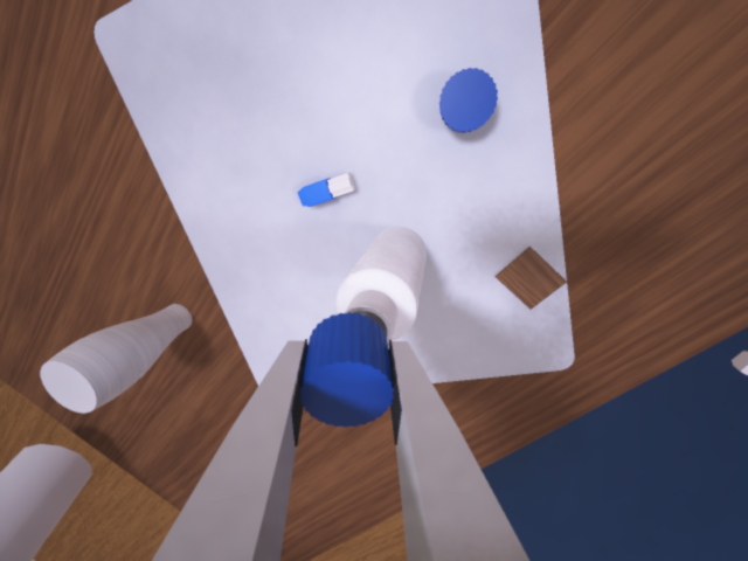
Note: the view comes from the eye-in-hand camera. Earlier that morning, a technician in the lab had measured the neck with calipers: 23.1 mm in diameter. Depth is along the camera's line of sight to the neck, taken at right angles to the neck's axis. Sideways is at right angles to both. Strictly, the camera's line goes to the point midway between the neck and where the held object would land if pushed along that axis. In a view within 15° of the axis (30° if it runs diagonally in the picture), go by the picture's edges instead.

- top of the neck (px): x=365, y=330
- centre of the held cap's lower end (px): x=348, y=344
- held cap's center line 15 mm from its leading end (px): x=347, y=373
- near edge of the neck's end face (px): x=375, y=309
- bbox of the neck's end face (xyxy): [340, 307, 391, 353]
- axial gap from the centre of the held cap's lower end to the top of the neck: 14 mm
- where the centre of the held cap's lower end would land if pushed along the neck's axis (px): x=357, y=326
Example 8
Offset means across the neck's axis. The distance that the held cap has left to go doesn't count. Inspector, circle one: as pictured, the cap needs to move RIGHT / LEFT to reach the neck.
Right
